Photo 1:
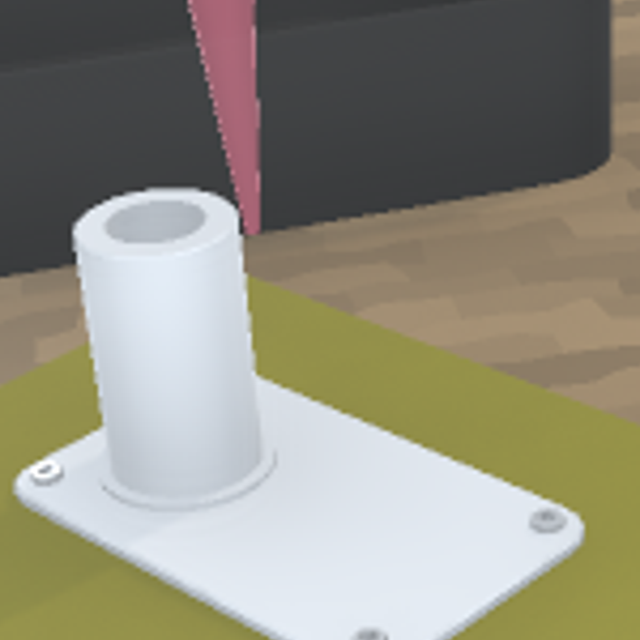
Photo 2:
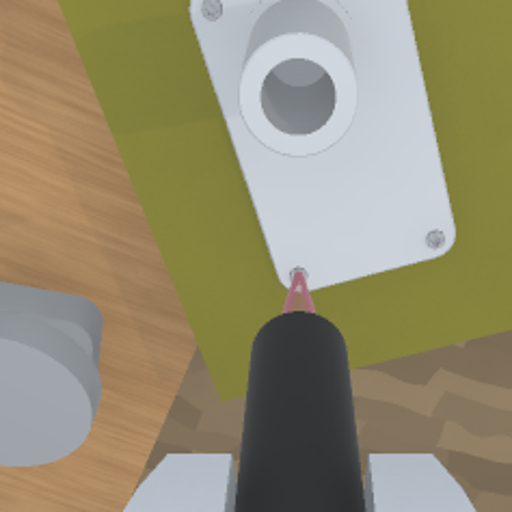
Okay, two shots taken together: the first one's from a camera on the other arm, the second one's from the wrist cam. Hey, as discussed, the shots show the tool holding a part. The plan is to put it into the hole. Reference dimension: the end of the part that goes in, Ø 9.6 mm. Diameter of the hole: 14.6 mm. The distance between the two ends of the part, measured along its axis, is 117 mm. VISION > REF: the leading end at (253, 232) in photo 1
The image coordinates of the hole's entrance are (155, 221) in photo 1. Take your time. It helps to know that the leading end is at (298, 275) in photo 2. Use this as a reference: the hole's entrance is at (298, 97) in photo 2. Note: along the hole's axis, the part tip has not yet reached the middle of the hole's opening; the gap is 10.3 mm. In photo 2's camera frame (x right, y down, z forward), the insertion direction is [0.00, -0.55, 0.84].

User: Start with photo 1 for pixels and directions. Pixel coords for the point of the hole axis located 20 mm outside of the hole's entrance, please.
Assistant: (136, 86)
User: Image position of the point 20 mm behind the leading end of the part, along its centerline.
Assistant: (231, 76)
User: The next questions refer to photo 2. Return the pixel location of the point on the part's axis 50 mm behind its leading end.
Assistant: (299, 386)
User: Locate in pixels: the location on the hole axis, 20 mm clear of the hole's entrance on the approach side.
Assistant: (297, 128)
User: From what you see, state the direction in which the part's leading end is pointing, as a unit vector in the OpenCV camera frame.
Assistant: [-0.01, -0.47, 0.88]
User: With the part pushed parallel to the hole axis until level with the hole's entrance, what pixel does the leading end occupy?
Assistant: (298, 254)
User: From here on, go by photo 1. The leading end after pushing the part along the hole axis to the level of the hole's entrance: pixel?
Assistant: (261, 305)
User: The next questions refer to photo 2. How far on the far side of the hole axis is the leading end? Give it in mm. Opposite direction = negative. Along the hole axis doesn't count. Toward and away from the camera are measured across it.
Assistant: 32
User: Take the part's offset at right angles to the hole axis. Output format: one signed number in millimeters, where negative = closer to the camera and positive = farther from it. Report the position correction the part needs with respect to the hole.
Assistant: -32
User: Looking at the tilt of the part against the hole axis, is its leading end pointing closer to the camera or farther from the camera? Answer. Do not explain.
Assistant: Farther
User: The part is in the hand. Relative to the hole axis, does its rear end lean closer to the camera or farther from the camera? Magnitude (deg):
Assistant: Closer, 5.2 degrees
